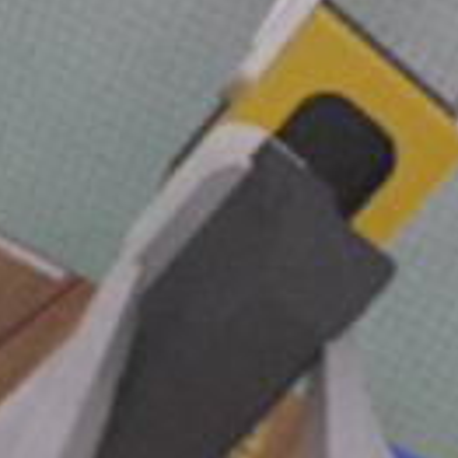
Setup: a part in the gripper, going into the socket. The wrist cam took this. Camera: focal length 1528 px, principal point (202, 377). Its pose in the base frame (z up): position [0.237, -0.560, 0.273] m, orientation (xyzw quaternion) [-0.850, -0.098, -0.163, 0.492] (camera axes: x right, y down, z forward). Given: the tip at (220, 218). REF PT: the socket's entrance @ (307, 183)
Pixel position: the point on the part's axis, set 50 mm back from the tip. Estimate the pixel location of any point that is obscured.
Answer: (205, 397)
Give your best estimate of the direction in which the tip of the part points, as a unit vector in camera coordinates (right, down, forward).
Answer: [0.04, -0.42, 0.91]
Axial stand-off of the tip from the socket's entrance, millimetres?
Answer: Hard to tell when looking along the axis: probably 14 to 36 mm. A look from the side would settle it.
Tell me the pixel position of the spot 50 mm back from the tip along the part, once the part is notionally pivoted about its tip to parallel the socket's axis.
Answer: (190, 354)
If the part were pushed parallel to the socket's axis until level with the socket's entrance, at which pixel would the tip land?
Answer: (227, 184)
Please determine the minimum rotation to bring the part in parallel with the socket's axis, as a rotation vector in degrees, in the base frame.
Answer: [-4, 0, -3]
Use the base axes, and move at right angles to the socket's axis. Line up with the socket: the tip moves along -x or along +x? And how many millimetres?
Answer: +x, 9.6 mm
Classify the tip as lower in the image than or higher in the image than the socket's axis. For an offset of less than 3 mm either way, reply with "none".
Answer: none
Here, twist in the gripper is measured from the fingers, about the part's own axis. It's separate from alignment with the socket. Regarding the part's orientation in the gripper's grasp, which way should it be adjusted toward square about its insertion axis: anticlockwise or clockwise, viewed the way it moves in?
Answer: Anticlockwise
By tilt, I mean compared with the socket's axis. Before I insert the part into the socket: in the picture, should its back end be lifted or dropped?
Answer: Lifted
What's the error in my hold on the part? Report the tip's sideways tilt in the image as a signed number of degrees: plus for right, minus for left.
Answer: -1.6°
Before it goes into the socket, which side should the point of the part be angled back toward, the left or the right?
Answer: It should be angled back toward the right.
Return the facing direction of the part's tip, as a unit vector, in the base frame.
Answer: [0.06, 1.00, -0.07]
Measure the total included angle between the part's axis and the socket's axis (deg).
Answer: 5.1 degrees
